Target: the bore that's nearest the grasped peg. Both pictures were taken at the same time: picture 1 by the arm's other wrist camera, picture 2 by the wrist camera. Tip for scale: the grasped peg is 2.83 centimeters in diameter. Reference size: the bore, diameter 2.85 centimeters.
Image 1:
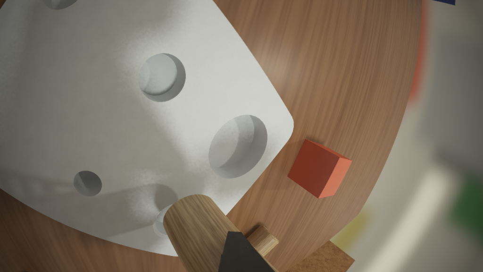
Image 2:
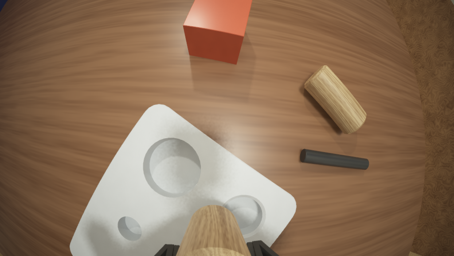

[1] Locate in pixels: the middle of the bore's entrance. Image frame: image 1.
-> [178, 222]
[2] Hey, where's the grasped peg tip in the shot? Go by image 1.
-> [188, 214]
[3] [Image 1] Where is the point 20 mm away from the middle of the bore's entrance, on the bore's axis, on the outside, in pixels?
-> [191, 247]
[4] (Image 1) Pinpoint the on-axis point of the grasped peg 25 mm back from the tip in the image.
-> [214, 251]
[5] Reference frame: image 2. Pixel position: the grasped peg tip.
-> [213, 226]
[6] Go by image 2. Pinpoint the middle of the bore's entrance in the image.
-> [242, 217]
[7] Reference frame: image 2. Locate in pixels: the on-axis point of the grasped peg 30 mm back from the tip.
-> [213, 248]
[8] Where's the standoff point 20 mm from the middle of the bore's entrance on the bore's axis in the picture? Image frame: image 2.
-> [248, 228]
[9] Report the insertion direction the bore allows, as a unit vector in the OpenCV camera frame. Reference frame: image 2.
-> [-0.07, 0.14, 0.99]
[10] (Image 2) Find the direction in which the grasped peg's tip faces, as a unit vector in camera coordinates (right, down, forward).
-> [-0.07, 0.18, 0.98]
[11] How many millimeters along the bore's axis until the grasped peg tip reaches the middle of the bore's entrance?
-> 13.4 mm
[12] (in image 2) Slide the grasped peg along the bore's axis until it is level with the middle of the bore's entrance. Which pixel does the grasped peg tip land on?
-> [213, 218]
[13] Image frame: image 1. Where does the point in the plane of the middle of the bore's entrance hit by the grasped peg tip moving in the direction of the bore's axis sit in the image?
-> [179, 197]
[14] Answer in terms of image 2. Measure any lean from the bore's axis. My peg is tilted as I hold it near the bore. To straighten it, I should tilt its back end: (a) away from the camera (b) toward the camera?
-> a
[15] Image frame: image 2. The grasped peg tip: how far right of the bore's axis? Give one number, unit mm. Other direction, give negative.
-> -19.1
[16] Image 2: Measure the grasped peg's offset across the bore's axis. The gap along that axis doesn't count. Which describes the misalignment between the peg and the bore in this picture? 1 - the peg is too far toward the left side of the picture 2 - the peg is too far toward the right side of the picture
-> 1
